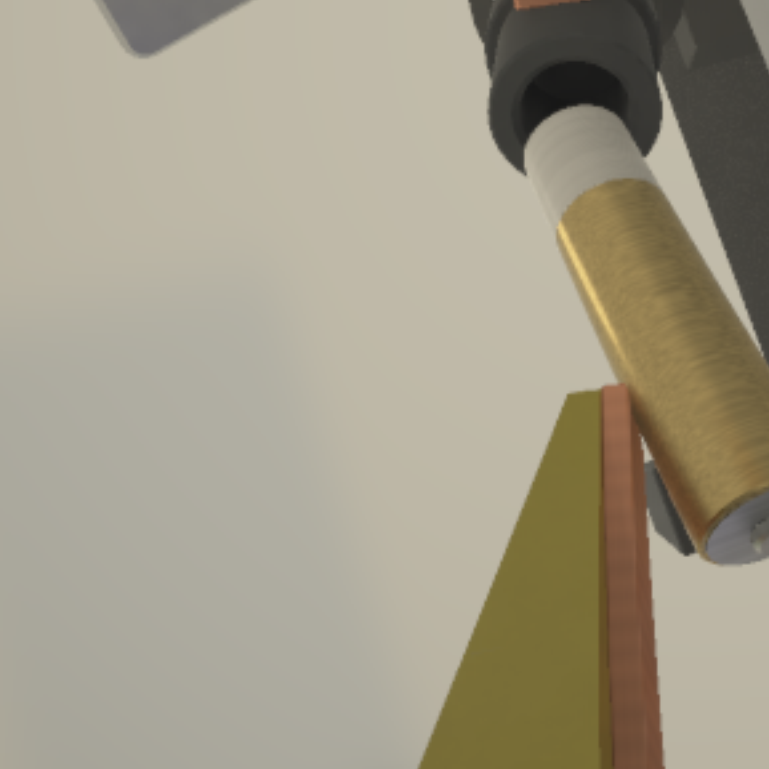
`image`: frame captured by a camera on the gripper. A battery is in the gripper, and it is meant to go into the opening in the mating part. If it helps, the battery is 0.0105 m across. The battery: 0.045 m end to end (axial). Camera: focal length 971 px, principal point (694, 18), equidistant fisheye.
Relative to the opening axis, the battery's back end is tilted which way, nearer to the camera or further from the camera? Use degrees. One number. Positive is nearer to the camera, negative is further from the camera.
-9

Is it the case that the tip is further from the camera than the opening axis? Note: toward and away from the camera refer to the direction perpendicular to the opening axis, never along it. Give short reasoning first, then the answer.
Tip at (575, 149), opening at (575, 115)
Gap along the axis ≈ 3.6 mm
Pushed straight in, it lands at (574, 132)
Its miss has a component of 16.2 px further from the camera
Scale that way ≈ 9.0 px/mm
Offset = 16.2 / 9.0 = 1.8 mm
Answer: Yes

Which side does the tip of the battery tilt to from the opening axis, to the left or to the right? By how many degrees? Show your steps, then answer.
Tip at (575, 149)
30 mm back along its center line: (692, 376)
If it were straight, that would be at (584, 349)
The difference has a component of 109.6 px to the right
At about 13.94 px/mm, that's 109.6 / 13.94 = 7.9 mm
Its back end leans asin(7.9 / 30) = 15° that way, so its tip points to the left
Answer: 15 degrees left
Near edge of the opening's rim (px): (573, 64)
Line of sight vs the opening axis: 26 degrees
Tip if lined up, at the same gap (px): (576, 132)
